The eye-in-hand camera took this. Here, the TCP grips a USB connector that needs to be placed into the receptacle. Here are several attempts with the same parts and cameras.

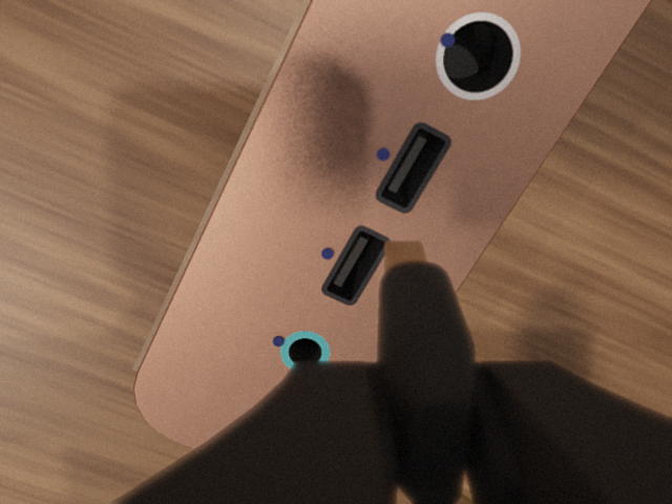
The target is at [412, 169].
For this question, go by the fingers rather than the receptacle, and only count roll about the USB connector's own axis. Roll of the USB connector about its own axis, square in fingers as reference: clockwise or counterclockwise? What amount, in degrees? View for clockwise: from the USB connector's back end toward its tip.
0 degrees
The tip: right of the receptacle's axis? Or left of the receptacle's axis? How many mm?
5.9 mm left
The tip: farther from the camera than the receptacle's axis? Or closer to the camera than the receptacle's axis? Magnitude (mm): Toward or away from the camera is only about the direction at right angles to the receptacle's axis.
6.5 mm farther

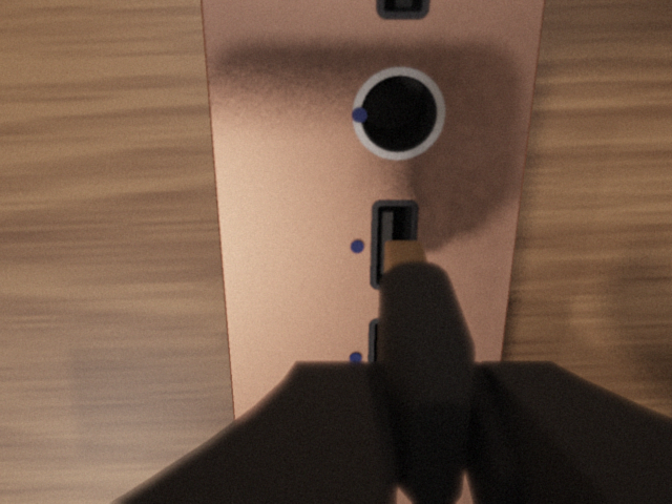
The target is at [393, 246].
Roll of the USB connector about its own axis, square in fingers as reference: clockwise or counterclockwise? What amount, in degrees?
0 degrees
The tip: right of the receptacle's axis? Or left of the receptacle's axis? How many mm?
0.0 mm
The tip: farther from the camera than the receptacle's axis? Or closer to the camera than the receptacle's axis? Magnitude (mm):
0.0 mm
